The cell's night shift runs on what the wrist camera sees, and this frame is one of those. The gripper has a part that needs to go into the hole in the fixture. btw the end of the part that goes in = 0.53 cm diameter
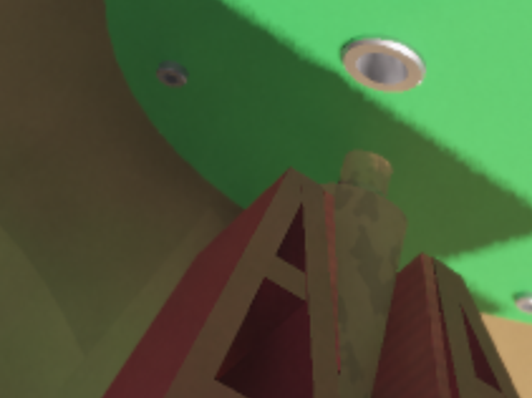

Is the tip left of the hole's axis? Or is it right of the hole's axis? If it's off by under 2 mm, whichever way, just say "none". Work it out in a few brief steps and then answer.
Tip at (368, 162), hole at (382, 68)
Gap along the axis ≈ 11.1 mm
Pushed straight in, it lands at (385, 74)
Its miss has a component of 4.8 px right
Scale that way ≈ 8.67 px/mm
Offset = 4.8 / 8.67 = 0.6 mm
Final answer: none
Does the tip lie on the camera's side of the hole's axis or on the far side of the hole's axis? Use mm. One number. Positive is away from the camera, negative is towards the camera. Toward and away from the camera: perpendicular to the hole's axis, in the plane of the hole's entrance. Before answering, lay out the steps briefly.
Tip at (368, 162), hole at (382, 68)
Gap along the axis ≈ 11.1 mm
Pushed straight in, it lands at (385, 74)
Its miss has a component of 5.0 px away from the camera
Scale that way ≈ 4.91 px/mm
Offset = 5.0 / 4.91 = 1.0 mm
Final answer: 1.0
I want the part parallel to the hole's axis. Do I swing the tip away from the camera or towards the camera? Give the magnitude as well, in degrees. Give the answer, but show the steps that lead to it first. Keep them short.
If it were straight, the part would be seen about 61° from end-on
It's seen about 65° from end-on
Its back end leans 65 - 61 = 4° away from the camera, so its tip points towards the camera
Final answer: 4 degrees away
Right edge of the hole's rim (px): (407, 74)
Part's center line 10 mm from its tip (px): (346, 254)
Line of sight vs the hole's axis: 57 degrees
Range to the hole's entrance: 13.5 cm
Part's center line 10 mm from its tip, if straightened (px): (351, 252)
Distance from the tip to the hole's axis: 1.2 mm
